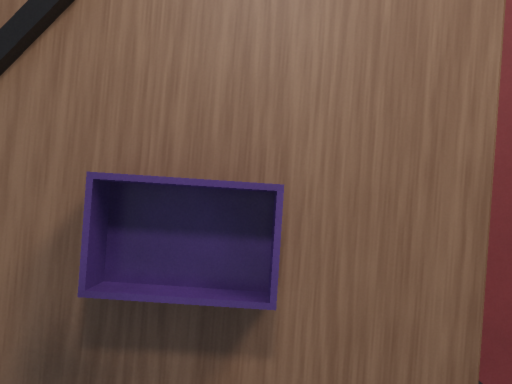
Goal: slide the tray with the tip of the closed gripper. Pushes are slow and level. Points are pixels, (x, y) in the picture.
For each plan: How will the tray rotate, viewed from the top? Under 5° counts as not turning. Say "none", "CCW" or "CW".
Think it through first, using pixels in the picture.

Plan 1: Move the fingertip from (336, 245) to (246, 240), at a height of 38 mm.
Center of mass: (186, 238)
Looking along the push, its line passes 2 mm right of the center of mass.
That leaves almost no lever to turn it.
Answer: none
